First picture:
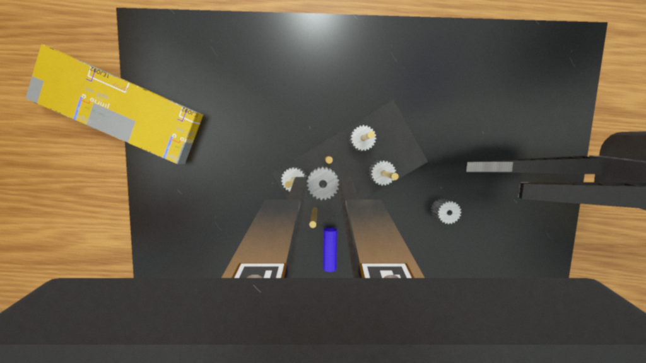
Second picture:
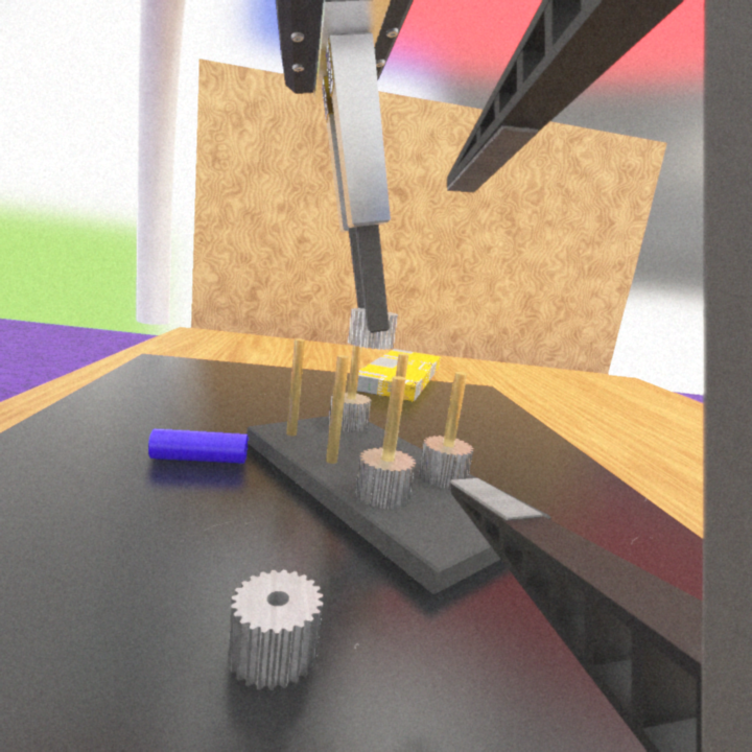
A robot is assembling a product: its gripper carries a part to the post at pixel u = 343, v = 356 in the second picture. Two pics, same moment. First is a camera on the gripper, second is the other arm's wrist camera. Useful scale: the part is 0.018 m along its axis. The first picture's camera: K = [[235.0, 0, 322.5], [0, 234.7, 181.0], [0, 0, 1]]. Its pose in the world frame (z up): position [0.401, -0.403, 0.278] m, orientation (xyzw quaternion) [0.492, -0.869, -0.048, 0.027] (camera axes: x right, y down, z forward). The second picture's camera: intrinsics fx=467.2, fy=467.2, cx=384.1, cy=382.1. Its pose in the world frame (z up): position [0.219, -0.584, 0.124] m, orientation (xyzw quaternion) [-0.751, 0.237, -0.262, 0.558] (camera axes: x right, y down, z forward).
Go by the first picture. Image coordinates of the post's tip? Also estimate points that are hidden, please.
(353, 200)
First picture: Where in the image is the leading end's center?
(323, 181)
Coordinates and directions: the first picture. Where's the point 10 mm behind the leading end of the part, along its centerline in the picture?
(323, 182)
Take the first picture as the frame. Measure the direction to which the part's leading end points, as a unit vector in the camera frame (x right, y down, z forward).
[0.00, -0.11, 0.99]
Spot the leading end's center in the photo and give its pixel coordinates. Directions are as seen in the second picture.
(370, 344)
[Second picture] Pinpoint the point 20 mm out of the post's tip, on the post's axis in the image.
(347, 315)
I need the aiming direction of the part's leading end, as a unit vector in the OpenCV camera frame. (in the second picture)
[-0.13, 0.96, 0.24]
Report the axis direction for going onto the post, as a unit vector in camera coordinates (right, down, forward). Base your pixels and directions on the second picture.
[-0.13, 0.96, 0.24]
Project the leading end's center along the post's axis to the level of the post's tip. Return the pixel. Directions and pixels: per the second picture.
(370, 349)
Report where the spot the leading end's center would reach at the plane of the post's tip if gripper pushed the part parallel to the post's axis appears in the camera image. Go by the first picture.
(323, 181)
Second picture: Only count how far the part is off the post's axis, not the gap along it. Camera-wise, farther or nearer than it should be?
Farther
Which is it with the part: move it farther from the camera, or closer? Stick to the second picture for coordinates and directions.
Move it closer to the camera, 28 mm.
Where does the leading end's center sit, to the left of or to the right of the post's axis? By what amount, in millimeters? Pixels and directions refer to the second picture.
13 mm right
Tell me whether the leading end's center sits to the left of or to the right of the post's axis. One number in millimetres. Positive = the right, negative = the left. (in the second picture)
13
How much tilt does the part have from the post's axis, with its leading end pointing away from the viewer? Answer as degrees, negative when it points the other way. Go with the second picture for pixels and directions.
0
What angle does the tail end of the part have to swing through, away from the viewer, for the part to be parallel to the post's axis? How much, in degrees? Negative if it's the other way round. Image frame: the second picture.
0
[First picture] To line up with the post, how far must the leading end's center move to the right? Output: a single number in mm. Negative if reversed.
26
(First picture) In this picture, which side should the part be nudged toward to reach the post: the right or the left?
It should be nudged toward the right.
